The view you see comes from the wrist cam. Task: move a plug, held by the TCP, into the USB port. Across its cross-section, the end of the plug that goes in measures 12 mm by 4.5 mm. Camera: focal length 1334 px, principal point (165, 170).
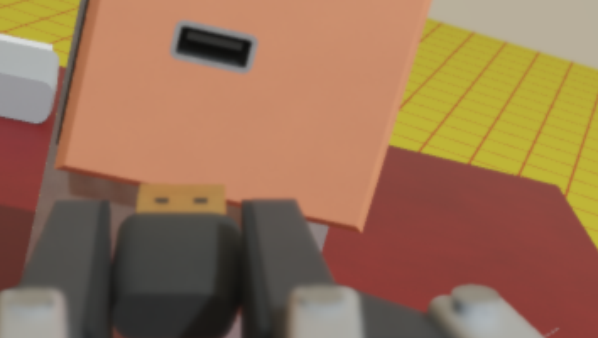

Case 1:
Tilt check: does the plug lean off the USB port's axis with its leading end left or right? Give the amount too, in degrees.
right, 4°
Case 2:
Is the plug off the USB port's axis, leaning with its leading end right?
yes
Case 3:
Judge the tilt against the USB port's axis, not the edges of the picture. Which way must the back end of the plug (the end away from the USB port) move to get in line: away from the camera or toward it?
Toward it
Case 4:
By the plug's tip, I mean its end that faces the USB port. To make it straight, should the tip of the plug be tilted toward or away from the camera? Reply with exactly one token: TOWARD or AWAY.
AWAY
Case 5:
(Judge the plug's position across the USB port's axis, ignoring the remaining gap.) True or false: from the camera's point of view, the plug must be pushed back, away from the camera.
False
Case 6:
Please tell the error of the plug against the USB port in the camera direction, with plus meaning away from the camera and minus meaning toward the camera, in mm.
+7.5 mm
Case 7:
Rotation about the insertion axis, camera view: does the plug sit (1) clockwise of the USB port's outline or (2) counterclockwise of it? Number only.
2
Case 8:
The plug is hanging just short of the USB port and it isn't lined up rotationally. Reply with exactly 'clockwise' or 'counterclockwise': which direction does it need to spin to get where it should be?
clockwise
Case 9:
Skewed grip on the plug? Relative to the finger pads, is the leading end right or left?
right
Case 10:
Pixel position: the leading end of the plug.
(182, 197)
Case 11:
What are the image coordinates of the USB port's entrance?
(213, 46)
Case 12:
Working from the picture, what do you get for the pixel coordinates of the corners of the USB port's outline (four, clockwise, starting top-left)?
(181, 24), (253, 40), (245, 68), (174, 53)
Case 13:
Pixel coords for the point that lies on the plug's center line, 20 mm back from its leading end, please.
(177, 264)
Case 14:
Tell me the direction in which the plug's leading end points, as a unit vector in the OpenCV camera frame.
[0.05, -0.40, 0.91]
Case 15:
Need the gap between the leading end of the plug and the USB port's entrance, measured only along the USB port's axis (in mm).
49.3 mm
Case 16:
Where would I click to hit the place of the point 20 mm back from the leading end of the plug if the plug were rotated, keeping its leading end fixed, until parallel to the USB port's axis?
(186, 256)
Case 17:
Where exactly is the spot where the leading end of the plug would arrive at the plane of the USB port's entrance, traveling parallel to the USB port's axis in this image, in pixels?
(175, 94)
